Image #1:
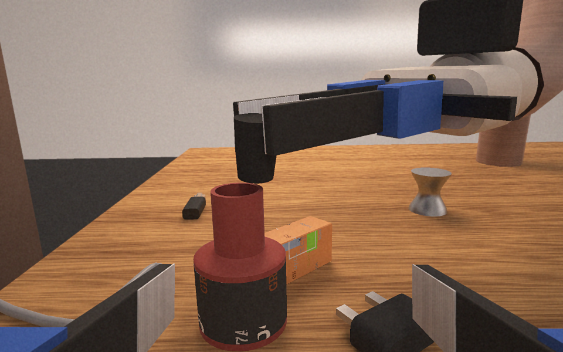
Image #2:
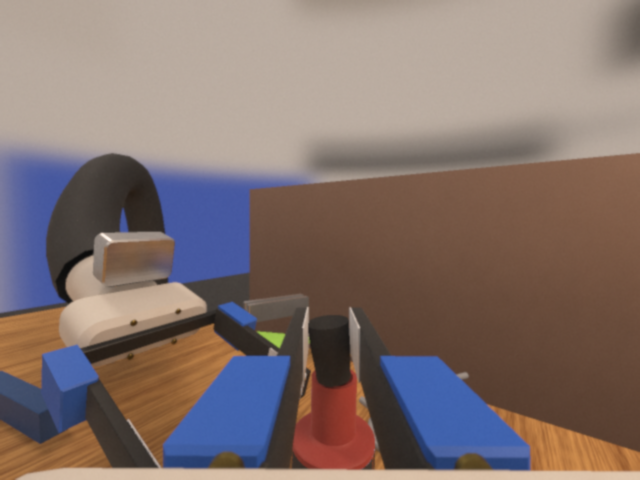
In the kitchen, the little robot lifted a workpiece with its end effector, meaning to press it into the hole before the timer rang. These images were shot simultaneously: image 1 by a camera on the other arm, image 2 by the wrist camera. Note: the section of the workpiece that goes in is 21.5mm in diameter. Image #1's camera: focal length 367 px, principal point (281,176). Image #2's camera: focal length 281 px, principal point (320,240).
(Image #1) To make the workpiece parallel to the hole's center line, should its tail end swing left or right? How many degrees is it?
3.1° left

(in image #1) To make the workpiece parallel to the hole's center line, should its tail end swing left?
Yes

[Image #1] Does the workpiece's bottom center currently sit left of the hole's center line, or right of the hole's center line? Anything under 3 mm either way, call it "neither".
Right

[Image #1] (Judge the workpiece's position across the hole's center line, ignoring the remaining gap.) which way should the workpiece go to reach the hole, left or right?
left

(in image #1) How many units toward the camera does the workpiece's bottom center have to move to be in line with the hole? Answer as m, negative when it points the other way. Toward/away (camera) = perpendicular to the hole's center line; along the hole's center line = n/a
0.0044

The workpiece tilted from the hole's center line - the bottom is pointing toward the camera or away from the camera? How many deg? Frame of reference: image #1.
6.4° away

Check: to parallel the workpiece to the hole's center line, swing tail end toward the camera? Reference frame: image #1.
No

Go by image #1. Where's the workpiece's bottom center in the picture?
(255,176)

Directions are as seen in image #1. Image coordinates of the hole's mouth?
(236,189)

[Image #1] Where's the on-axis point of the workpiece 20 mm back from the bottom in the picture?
(256,139)

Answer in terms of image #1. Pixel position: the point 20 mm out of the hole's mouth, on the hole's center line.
(235,150)

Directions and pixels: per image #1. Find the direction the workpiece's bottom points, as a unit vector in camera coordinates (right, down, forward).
[-0.05, 0.93, 0.35]

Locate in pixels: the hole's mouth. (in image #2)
(334,375)

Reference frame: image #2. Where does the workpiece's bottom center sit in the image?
(333,377)

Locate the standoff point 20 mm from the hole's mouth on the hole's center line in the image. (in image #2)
(334,342)

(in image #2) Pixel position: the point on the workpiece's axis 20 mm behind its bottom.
(329,341)

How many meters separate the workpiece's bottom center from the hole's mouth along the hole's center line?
0.0051 m

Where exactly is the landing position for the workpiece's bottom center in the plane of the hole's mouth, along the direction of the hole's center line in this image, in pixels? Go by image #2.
(333,386)

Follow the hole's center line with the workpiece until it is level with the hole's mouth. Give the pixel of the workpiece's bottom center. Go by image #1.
(256,186)
